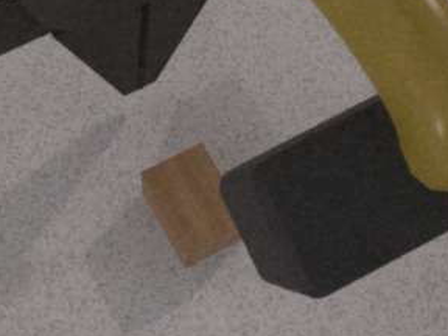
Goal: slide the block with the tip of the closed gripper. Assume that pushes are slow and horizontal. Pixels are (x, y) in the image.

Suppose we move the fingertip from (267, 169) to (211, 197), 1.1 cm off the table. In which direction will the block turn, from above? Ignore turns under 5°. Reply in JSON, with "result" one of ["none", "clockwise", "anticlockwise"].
{"result": "none"}
